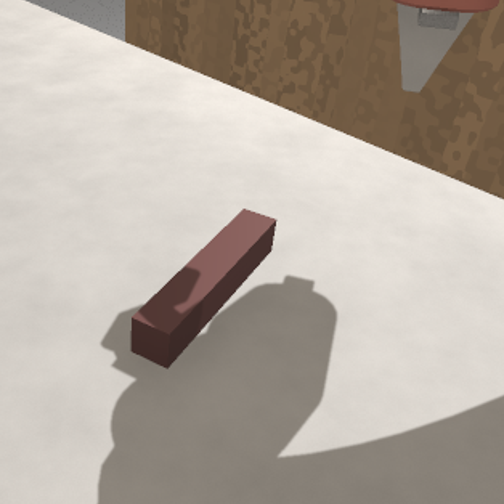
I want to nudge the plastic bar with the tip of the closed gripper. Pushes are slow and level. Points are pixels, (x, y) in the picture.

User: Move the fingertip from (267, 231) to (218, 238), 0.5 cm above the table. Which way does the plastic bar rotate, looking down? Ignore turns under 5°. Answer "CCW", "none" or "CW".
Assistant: CCW
